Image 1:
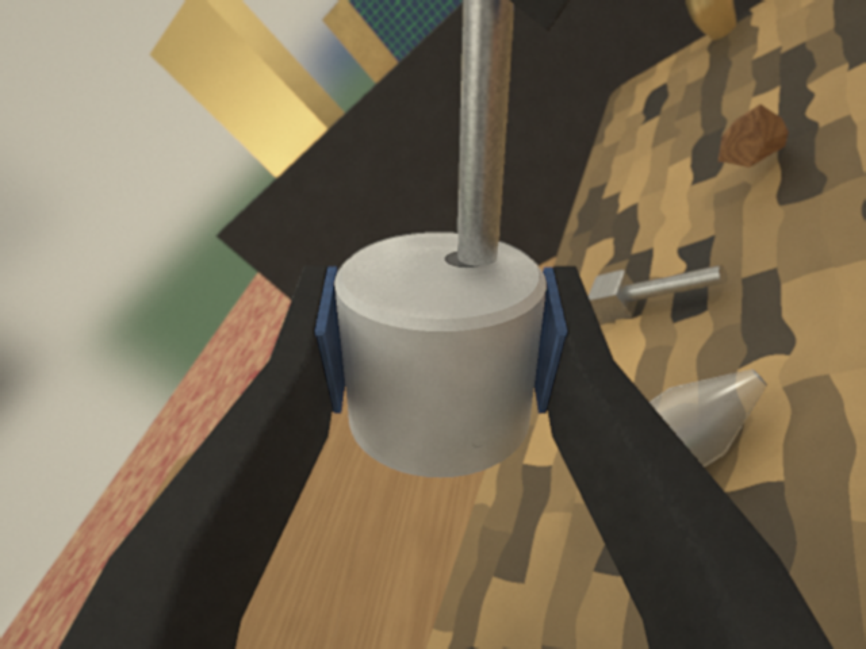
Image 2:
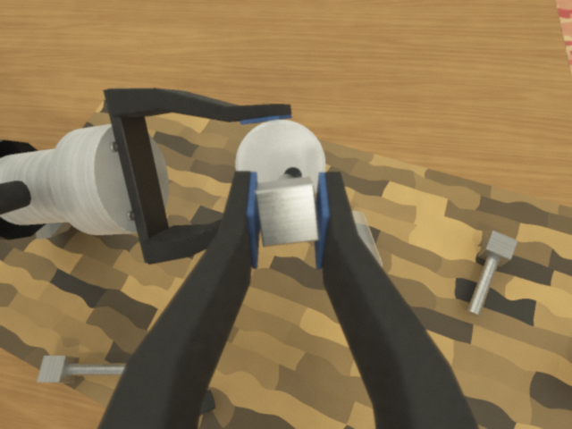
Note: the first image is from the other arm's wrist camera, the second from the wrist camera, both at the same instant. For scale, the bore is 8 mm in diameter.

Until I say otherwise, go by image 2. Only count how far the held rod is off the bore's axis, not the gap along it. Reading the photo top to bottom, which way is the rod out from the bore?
Toward the bottom

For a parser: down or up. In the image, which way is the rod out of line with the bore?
down

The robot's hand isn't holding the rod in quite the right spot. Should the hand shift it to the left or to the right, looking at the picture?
It should shift it to the right.

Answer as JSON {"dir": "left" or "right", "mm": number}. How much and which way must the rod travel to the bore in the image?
{"dir": "right", "mm": 2.9}

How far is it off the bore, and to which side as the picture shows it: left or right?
2.9 mm to the left
